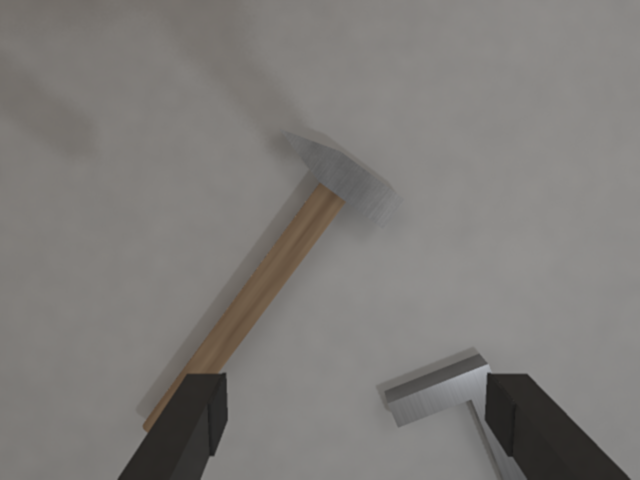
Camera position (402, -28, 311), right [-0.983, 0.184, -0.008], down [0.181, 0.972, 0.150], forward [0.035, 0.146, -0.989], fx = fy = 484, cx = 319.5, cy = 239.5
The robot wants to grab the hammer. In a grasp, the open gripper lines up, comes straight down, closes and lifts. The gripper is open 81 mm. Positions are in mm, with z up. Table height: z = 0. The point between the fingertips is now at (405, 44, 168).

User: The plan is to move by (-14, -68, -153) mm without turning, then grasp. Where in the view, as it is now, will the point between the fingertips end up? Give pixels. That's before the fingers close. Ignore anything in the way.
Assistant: (343, 169)

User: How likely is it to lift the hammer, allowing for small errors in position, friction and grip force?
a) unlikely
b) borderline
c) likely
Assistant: c

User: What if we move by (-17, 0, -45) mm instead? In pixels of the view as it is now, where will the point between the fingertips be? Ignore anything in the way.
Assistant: (390, 336)

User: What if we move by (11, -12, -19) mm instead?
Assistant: (316, 343)
